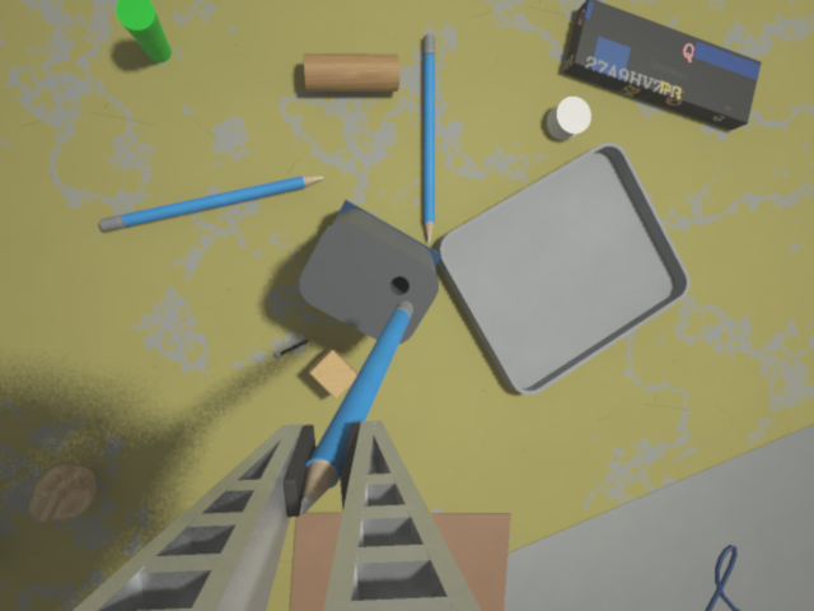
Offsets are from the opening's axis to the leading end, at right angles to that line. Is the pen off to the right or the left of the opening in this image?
The right
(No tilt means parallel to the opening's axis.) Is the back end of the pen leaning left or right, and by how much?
Left, 8.4°
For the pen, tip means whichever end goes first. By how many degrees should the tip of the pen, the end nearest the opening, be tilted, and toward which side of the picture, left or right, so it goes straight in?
8.4° to the left
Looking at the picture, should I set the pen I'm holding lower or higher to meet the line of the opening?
lower
